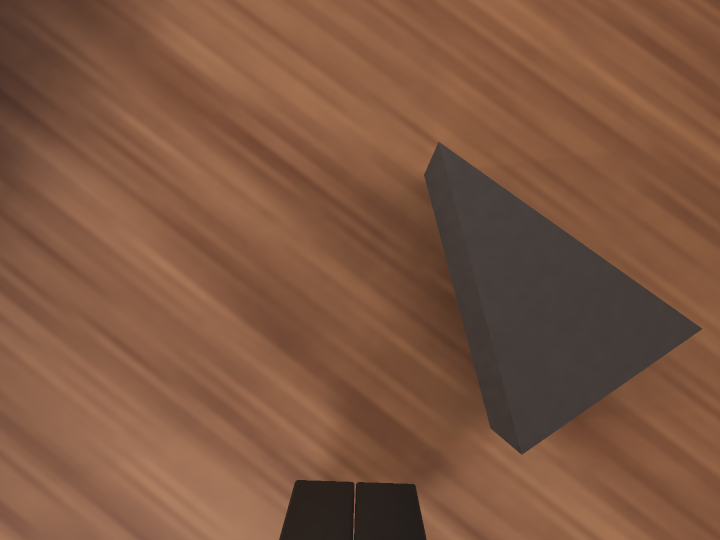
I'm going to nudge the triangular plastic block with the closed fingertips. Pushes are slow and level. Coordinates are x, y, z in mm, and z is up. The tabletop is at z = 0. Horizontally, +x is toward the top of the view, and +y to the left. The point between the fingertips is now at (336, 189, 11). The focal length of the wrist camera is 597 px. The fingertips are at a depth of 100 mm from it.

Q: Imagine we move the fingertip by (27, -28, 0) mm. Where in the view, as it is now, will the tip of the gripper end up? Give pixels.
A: (518, 352)

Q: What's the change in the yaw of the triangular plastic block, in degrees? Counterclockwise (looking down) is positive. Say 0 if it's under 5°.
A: 35

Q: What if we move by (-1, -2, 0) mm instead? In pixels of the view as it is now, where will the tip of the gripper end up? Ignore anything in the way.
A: (368, 519)
